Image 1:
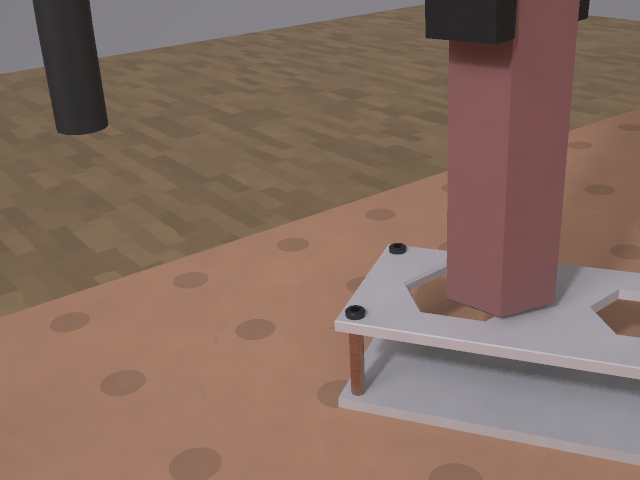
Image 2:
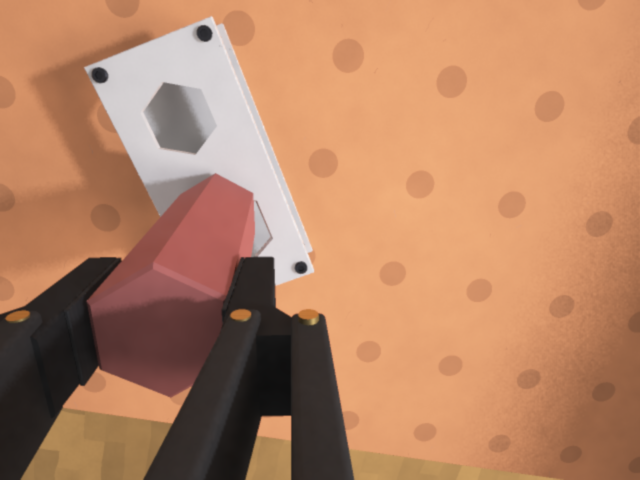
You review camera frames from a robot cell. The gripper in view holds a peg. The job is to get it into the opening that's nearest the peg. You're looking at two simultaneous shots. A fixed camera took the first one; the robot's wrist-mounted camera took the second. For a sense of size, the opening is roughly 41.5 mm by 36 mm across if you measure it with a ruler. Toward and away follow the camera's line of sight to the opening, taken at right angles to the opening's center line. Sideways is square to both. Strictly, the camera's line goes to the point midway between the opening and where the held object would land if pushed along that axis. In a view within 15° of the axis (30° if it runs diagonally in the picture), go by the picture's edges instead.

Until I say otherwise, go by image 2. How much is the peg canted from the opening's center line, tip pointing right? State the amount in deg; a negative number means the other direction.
-1
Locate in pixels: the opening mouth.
(230, 232)
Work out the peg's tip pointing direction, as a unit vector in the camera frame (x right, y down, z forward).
[-0.08, -0.33, 0.94]
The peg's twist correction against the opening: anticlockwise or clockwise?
The twist correction is anticlockwise.
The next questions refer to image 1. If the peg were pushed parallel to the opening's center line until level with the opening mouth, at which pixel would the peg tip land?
(499, 293)
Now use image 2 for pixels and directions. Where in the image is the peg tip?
(218, 212)
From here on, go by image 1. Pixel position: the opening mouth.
(463, 290)
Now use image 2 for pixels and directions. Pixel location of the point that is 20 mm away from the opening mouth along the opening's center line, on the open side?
(225, 246)
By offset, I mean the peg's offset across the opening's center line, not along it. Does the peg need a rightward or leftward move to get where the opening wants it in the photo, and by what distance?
Rightward, 9.5 mm
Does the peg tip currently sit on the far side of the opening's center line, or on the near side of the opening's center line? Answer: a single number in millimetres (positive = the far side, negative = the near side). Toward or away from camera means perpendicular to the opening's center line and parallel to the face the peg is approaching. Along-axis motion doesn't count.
-7.5
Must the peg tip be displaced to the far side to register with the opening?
yes
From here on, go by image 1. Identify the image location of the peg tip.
(499, 287)
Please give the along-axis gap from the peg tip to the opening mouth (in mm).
2.2
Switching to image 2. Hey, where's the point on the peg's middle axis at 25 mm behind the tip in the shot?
(211, 228)
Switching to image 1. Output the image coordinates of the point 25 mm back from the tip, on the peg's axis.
(502, 222)
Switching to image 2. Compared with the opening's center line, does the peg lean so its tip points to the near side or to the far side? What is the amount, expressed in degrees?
1° to the far side
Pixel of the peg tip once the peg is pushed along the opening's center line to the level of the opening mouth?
(219, 211)
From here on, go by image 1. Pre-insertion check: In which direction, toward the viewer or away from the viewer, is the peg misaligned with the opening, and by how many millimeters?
Toward the viewer, 1.1 mm
